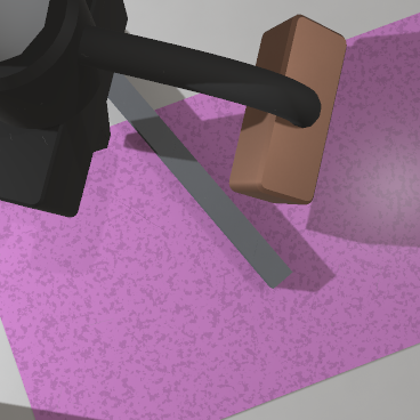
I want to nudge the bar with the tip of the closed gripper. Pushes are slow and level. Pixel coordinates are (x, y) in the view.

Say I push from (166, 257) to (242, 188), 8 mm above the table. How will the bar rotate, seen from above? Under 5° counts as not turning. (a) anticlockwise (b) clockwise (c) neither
a
